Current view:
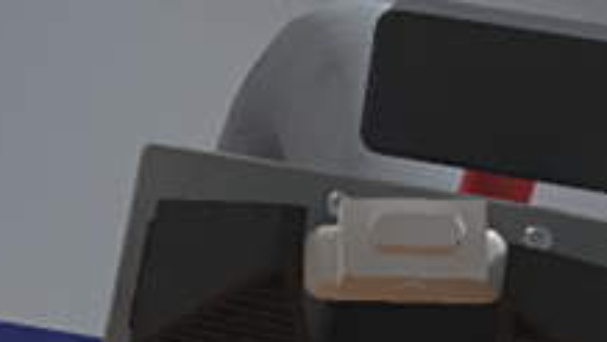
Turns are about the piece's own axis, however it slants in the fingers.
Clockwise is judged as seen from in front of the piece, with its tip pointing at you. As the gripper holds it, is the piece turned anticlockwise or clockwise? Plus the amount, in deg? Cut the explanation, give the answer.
10° anticlockwise
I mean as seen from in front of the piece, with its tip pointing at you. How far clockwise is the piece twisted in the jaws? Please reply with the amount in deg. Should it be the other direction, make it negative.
-10
